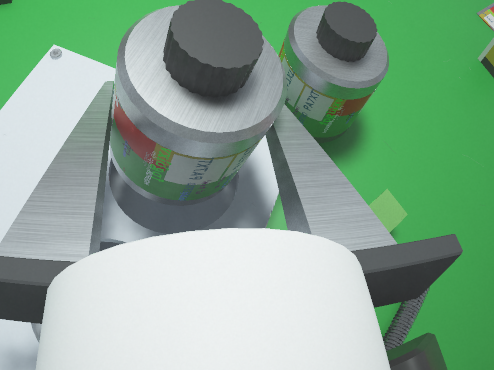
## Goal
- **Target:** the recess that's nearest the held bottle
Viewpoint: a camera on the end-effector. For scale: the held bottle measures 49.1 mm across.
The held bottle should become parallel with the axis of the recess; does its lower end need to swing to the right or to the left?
right

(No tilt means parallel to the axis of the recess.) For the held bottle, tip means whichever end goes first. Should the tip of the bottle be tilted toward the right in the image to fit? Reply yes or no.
yes

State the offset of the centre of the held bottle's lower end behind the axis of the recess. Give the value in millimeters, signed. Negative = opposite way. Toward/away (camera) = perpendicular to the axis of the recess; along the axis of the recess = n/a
4.9

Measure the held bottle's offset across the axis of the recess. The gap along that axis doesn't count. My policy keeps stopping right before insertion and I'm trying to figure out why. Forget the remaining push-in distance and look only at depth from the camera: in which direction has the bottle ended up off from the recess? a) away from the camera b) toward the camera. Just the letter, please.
a
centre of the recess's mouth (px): [174, 171]
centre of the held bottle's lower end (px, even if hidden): [174, 145]
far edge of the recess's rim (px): [179, 116]
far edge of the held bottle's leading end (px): [179, 97]
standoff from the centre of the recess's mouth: 12.2 mm
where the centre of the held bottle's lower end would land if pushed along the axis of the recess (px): [173, 160]
